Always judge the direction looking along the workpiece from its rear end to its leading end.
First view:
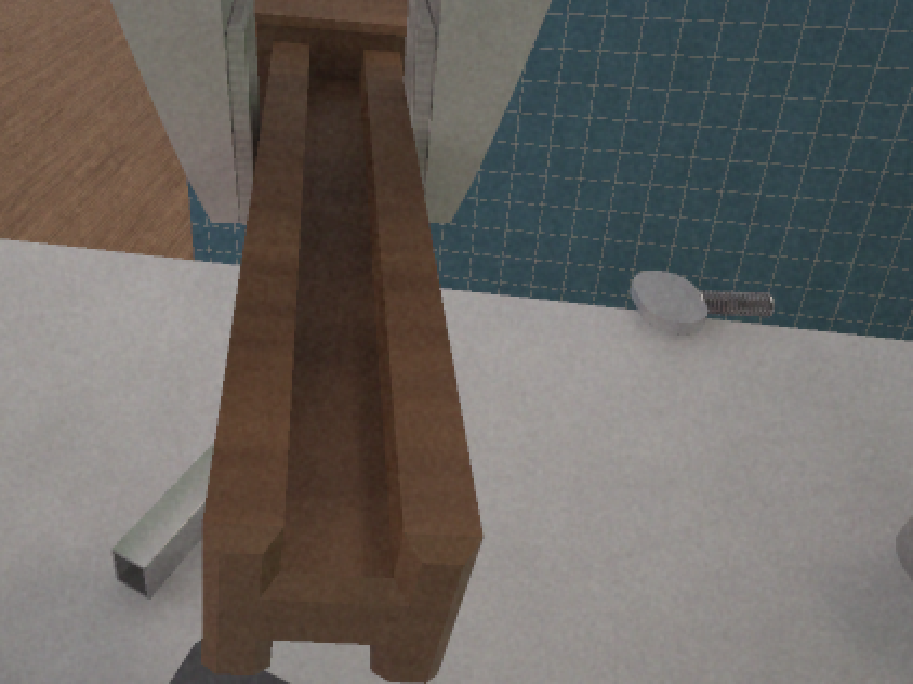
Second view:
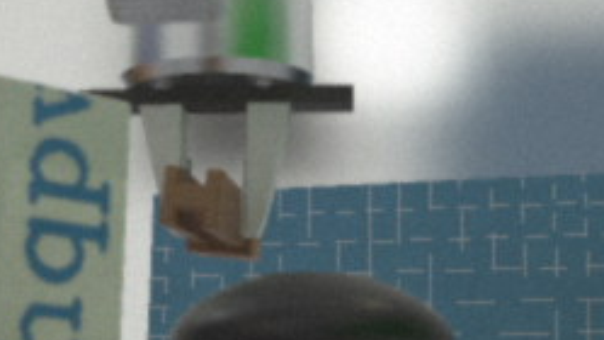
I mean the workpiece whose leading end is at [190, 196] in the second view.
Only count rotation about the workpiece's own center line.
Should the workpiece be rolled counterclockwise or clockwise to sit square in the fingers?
clockwise
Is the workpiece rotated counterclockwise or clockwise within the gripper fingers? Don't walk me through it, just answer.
counterclockwise
